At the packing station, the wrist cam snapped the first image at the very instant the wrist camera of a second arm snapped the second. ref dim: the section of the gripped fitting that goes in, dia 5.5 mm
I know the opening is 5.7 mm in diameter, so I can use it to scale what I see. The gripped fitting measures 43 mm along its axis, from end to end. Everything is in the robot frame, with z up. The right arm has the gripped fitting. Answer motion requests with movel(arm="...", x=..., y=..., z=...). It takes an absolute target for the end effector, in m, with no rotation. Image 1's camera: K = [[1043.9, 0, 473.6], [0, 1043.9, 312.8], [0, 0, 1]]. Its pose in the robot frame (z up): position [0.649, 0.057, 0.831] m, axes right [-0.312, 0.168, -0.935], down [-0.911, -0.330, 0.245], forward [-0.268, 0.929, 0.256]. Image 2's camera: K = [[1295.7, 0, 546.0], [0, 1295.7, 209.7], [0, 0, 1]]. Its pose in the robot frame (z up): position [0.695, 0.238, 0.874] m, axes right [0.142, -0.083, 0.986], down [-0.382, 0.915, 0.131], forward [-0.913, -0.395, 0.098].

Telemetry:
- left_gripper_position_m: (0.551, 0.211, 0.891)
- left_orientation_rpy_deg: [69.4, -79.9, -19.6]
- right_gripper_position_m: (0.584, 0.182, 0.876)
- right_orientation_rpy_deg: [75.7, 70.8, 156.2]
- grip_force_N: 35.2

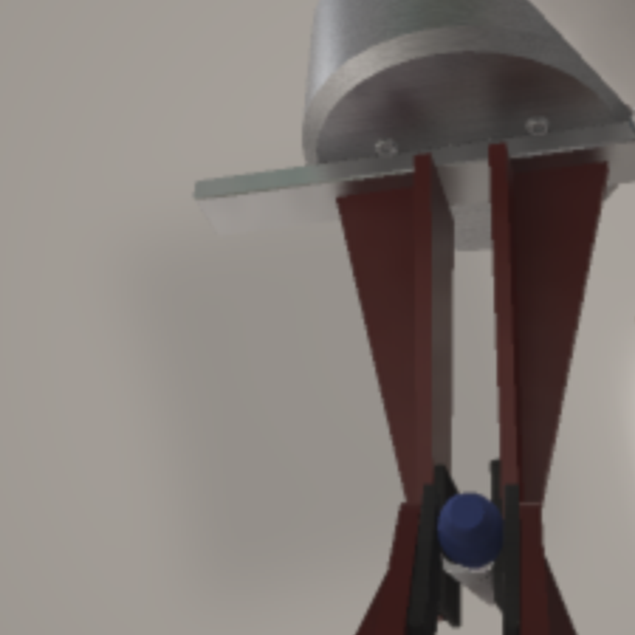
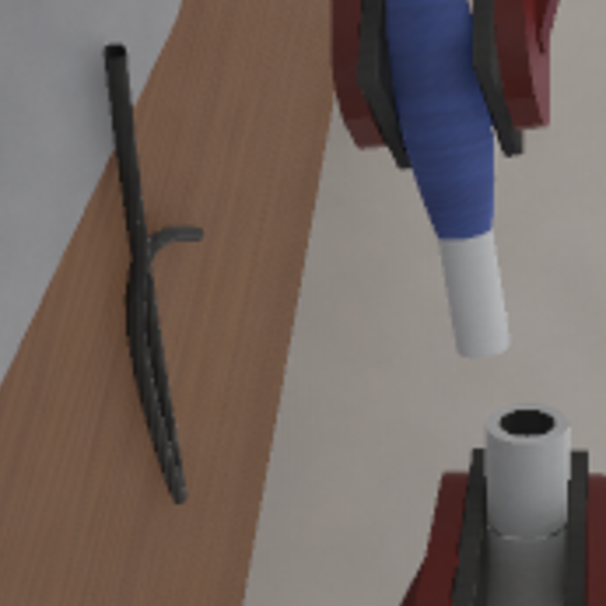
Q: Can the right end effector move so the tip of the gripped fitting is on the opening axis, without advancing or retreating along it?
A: movel(arm="right", x=0.587, y=0.184, z=0.880)
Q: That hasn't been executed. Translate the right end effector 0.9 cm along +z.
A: movel(arm="right", x=0.584, y=0.182, z=0.885)
